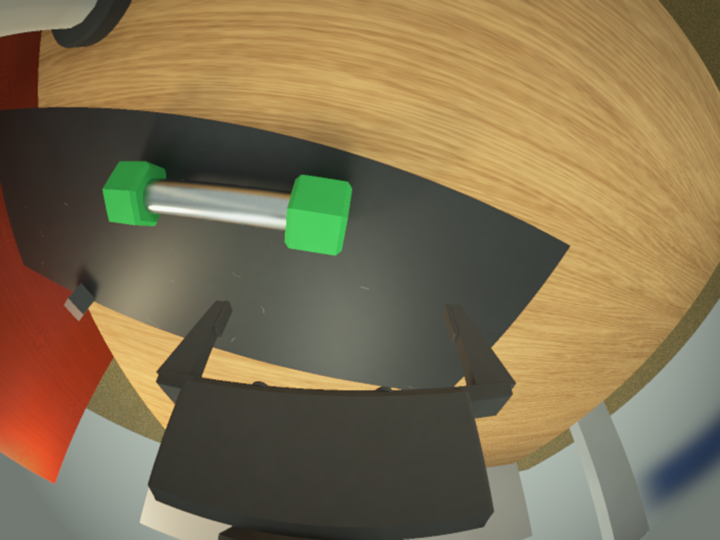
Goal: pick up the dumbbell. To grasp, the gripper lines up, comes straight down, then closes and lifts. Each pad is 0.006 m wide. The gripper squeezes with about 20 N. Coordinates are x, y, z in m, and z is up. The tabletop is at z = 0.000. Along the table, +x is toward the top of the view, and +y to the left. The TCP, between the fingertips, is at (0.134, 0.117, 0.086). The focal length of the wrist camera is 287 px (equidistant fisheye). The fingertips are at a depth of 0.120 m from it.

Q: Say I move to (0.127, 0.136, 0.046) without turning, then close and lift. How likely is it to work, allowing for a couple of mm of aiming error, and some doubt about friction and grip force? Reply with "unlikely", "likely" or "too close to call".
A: unlikely

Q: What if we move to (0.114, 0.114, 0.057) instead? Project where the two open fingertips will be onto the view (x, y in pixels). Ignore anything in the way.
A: (261, 297) and (430, 299)

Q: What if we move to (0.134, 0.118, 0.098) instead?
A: (219, 325) and (447, 330)
